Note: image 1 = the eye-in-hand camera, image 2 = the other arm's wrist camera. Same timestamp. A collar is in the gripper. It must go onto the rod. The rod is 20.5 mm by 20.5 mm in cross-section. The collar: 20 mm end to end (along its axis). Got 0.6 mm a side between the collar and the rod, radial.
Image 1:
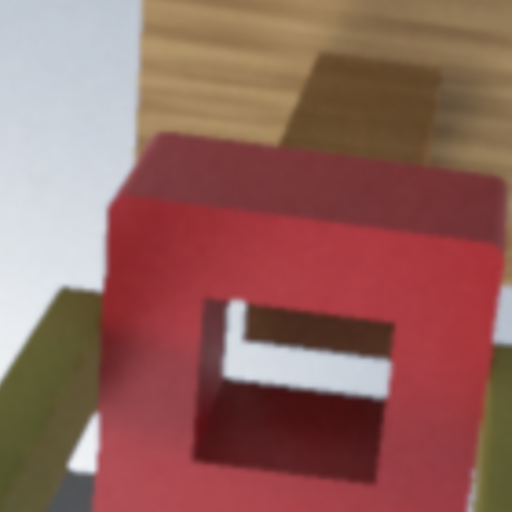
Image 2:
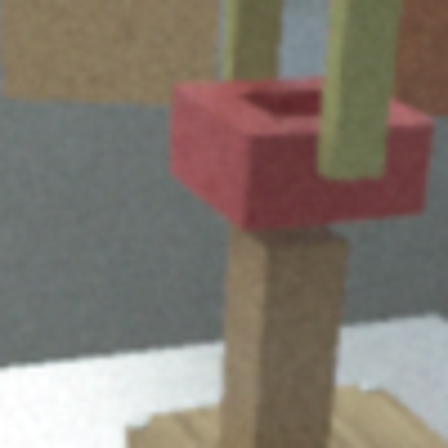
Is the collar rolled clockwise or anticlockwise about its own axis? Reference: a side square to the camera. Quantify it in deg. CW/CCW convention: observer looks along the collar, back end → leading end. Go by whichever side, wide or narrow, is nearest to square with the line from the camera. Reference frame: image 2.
27.0 degrees anticlockwise

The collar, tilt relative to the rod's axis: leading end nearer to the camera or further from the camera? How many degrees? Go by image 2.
0.1 degrees further

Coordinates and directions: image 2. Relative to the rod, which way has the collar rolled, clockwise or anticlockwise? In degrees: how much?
0.0 degrees
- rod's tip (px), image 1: (324, 283)
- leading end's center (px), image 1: (315, 313)
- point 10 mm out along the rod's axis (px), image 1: (314, 318)
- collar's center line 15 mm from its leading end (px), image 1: (298, 371)
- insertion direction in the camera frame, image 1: [0.02, -0.38, 0.92]
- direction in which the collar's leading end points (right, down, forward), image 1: [0.02, -0.38, 0.92]
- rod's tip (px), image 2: (288, 230)
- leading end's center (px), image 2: (292, 192)
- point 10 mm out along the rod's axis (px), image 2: (291, 188)
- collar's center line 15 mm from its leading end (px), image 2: (297, 127)
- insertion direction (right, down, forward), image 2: [-0.04, 0.89, 0.46]
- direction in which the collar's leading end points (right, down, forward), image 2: [-0.04, 0.89, 0.46]
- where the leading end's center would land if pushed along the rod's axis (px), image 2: (289, 230)
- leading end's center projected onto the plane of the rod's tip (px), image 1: (324, 281)

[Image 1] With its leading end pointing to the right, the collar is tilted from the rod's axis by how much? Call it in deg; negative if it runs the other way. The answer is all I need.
-0.1
